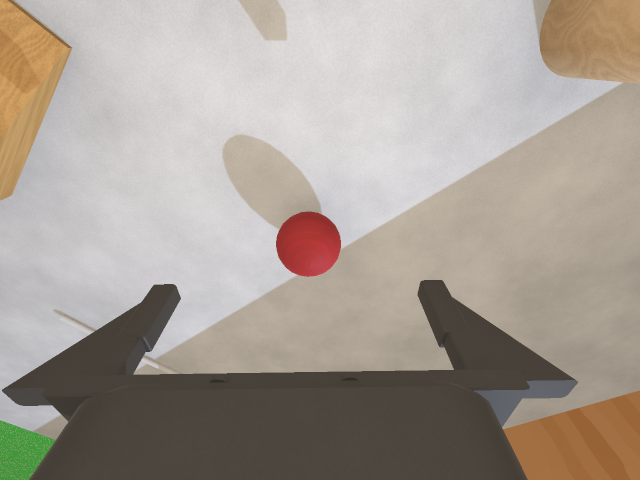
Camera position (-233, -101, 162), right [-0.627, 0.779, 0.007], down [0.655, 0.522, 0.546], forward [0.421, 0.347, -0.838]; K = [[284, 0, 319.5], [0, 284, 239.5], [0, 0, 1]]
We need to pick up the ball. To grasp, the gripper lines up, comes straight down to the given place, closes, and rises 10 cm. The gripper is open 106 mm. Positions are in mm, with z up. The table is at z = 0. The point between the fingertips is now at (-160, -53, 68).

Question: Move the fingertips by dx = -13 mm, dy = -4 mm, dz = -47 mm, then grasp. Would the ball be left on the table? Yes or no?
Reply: Yes

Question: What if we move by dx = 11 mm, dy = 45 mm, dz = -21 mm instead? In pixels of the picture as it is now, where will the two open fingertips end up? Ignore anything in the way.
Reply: (260, 311) and (444, 309)

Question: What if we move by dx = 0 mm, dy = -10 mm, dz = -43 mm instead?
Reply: (192, 229) and (383, 226)
